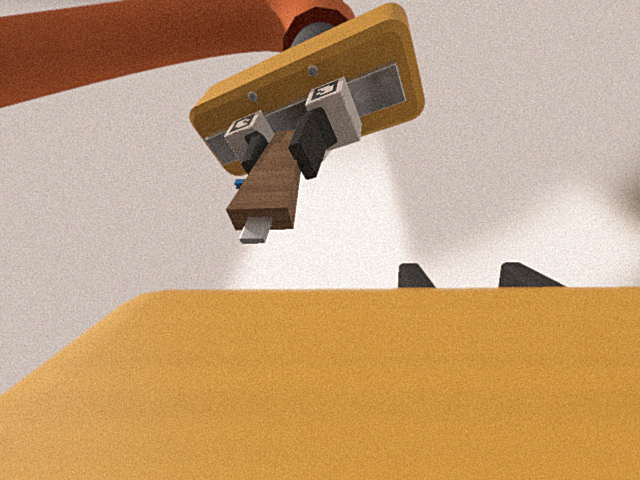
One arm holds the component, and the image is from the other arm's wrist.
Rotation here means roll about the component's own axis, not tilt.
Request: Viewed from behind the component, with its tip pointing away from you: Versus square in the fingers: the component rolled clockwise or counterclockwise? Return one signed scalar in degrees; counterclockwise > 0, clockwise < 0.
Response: 15
